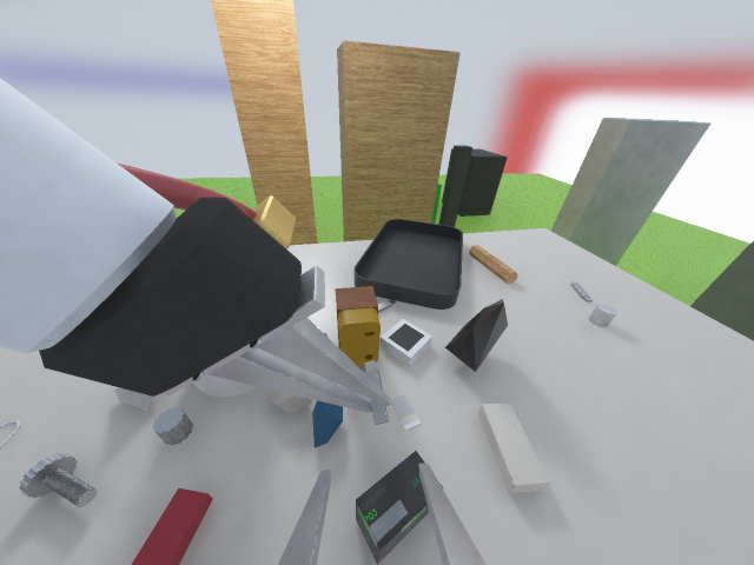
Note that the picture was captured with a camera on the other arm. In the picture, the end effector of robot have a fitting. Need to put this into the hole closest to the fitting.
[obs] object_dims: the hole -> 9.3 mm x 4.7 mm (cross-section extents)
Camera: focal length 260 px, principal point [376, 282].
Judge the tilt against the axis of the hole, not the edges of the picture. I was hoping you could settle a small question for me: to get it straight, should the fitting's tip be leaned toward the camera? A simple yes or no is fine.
No
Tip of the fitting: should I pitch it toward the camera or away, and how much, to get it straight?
Away, 20°
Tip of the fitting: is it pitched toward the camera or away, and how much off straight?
Toward, 20°
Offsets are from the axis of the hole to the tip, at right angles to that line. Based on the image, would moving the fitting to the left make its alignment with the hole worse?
Yes
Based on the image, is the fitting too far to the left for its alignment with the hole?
Yes
